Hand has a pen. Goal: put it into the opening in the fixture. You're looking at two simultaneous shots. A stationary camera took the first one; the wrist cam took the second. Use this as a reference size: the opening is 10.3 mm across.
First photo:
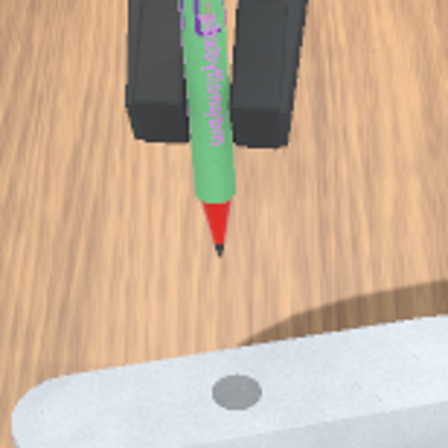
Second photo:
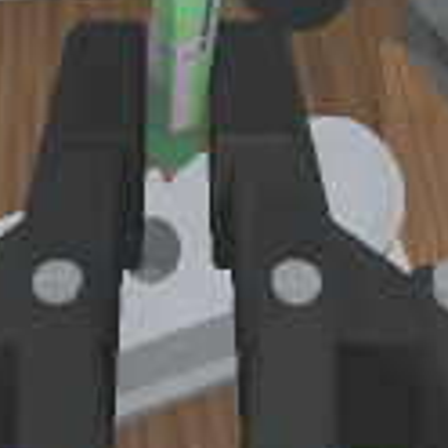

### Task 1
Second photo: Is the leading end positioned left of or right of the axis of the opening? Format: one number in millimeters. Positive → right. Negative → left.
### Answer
2.9

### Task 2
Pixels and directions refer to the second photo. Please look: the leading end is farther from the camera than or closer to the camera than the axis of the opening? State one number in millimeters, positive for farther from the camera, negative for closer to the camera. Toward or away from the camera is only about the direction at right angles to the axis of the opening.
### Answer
-1.2

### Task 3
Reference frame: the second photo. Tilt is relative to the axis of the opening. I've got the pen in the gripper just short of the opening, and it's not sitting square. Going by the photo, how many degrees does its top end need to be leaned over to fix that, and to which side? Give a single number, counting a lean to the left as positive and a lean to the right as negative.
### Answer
2°

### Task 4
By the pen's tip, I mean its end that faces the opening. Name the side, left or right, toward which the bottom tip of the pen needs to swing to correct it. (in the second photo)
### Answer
right

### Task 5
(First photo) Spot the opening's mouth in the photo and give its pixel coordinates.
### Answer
(236, 392)

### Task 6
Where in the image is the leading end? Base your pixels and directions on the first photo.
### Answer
(220, 256)

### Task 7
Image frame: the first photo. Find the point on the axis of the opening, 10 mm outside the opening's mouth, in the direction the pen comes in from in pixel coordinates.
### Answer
(236, 358)

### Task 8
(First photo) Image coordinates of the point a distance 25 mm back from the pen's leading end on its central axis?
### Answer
(212, 153)

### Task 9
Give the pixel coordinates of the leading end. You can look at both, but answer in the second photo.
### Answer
(167, 181)

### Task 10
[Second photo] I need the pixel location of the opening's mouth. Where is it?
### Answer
(150, 249)

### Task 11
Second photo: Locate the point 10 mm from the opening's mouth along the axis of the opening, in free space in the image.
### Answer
(150, 230)

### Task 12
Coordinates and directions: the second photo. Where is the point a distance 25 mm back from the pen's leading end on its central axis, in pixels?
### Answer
(173, 116)

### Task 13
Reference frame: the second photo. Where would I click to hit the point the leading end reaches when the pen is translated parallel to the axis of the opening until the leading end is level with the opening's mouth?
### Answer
(168, 256)

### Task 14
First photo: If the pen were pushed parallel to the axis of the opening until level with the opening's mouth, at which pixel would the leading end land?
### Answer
(222, 387)
